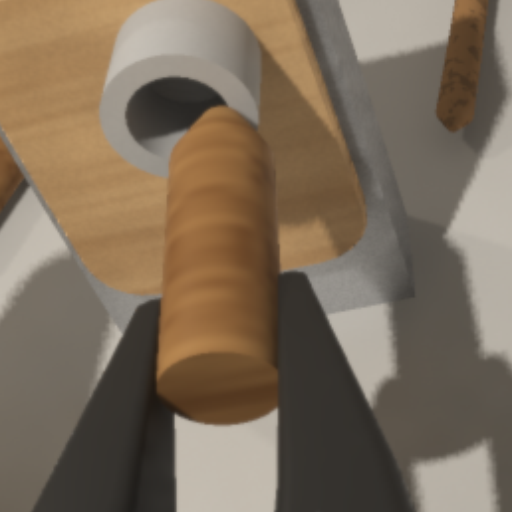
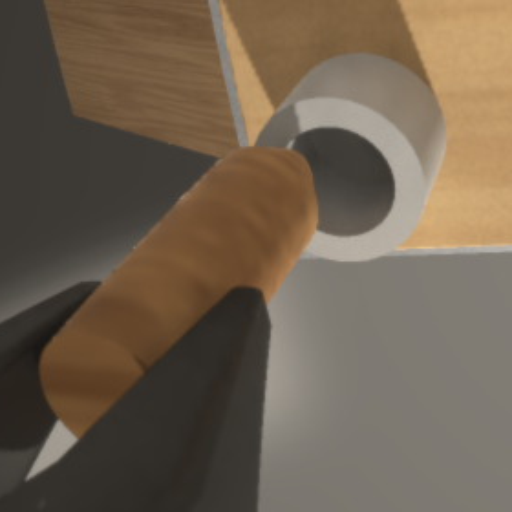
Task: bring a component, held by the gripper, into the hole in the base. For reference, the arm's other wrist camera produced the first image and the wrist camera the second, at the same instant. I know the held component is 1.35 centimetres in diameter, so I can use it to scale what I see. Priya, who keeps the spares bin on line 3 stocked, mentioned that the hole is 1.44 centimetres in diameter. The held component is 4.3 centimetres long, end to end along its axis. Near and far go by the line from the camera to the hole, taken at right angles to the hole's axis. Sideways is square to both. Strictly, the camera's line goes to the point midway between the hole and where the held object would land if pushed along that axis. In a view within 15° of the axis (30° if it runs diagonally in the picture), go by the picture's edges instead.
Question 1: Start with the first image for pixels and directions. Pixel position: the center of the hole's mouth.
(178,119)

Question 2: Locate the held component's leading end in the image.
(222,123)

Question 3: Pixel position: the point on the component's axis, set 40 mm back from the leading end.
(221,368)

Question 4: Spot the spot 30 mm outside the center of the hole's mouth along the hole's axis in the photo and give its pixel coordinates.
(154,287)

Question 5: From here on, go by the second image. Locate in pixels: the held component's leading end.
(287,171)

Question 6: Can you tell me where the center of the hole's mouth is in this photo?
(335,183)

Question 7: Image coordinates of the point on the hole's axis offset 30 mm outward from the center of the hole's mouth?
(250,341)

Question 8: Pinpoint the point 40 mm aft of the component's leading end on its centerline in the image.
(123,381)

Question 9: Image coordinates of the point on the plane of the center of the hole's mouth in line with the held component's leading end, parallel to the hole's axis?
(288,170)

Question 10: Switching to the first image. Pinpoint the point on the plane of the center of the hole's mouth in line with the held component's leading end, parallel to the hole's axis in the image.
(222,121)

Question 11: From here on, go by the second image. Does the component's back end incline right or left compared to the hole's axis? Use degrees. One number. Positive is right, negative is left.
-3

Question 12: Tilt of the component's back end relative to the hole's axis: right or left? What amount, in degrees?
left, 3°

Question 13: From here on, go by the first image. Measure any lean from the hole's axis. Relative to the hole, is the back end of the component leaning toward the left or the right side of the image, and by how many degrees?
Toward the right side, 3 degrees

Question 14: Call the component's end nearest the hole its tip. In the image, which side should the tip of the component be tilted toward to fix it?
Right
